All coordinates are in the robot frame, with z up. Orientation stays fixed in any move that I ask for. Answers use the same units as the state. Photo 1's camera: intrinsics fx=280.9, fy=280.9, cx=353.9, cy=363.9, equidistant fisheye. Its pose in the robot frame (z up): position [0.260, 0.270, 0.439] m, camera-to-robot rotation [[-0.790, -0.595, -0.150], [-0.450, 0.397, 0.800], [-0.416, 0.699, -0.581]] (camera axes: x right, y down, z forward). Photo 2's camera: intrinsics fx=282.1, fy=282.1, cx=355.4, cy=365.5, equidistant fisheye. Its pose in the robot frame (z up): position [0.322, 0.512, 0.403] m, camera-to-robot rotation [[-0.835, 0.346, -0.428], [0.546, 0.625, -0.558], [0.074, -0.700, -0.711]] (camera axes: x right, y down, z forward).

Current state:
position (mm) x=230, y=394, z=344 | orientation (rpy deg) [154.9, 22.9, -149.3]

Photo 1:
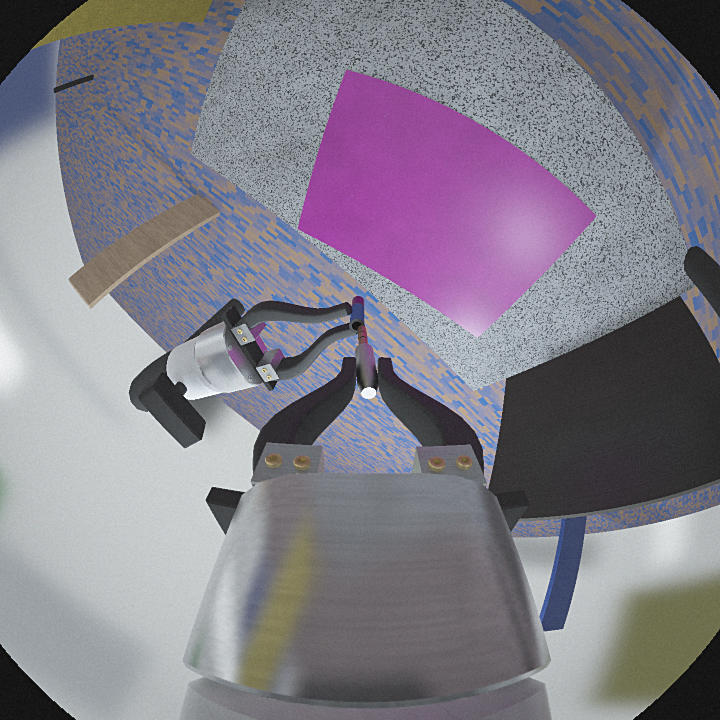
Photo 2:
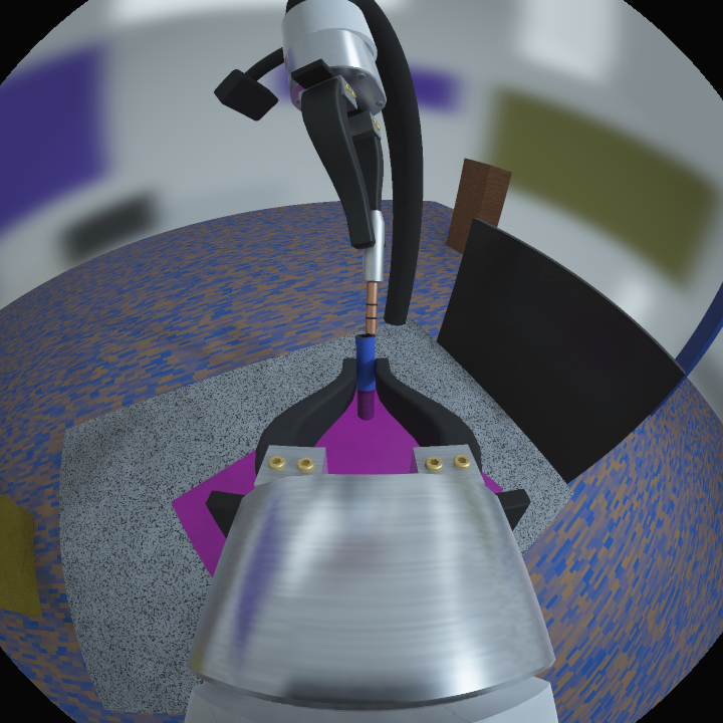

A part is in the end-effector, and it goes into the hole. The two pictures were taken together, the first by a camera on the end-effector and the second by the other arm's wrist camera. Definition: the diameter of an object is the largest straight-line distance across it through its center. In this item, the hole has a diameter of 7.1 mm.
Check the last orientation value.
[154.9, 22.9, -149.3]
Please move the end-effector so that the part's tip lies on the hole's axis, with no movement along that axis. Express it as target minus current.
x=4, y=0, z=1
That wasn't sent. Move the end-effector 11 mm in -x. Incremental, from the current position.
x=-11, y=0, z=0
